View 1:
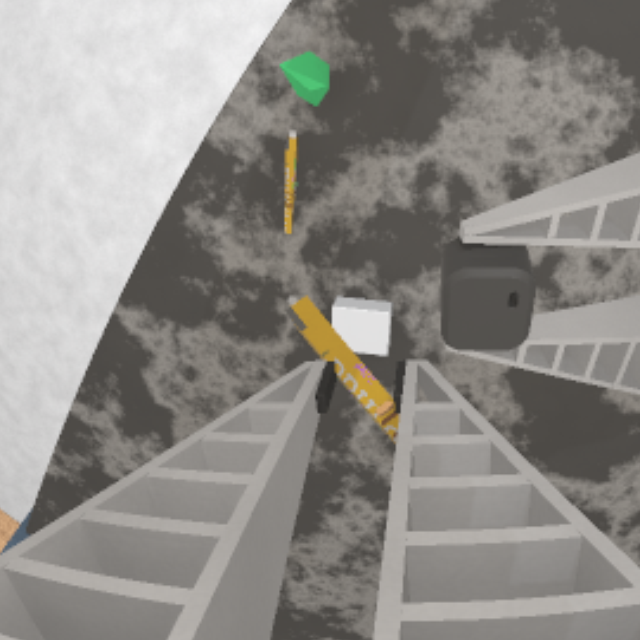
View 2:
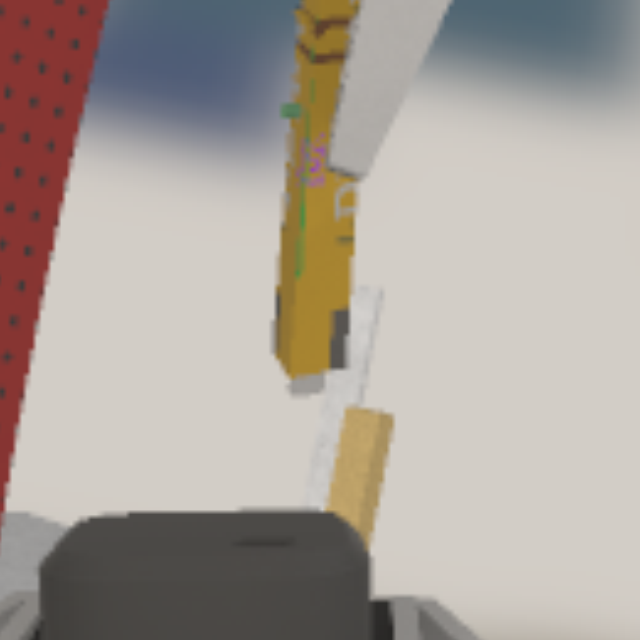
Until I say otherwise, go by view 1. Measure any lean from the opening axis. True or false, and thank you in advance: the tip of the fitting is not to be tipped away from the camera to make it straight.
True
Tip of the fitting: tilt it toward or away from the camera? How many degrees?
Toward, 5°
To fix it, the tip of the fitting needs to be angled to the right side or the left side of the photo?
It needs to be angled to the right side.
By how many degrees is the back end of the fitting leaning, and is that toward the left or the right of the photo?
34°, toward the right.
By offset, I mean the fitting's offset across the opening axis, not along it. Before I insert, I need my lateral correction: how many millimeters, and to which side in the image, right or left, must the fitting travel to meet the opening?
54 mm, right
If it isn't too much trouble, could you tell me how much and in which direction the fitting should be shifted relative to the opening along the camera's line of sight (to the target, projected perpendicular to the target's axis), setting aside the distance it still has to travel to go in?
4 mm away from the camera
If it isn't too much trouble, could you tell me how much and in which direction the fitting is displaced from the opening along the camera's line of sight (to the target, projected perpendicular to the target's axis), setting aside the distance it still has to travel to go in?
4 mm toward the camera
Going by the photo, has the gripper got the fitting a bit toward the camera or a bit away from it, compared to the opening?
A bit toward the camera, 4 mm.
